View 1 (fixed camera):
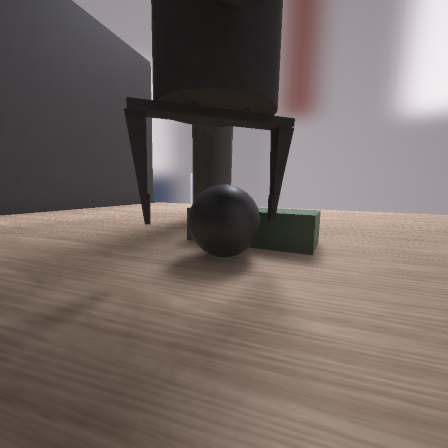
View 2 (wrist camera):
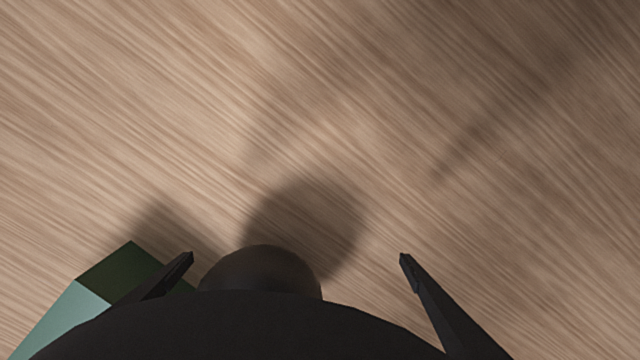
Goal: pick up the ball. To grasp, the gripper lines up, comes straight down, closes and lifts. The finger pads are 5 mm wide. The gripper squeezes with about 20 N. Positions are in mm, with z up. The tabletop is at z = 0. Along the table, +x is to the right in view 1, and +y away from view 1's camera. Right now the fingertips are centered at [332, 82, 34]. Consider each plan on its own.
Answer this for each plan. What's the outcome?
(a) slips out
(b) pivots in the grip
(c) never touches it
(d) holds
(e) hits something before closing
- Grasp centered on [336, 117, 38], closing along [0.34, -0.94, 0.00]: d
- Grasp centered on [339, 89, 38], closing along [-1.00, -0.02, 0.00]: a
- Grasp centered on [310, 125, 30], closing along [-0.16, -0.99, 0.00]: e
